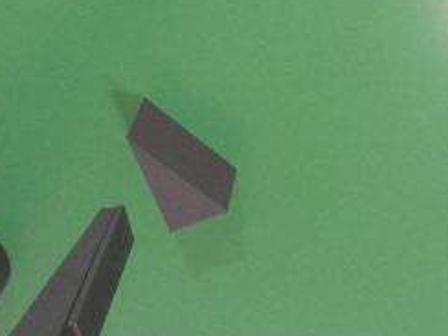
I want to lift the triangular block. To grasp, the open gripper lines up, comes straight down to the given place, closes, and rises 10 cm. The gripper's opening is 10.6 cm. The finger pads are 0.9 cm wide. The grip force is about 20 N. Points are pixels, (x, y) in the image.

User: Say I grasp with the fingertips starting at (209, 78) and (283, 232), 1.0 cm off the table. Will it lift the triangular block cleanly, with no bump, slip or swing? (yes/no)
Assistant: no
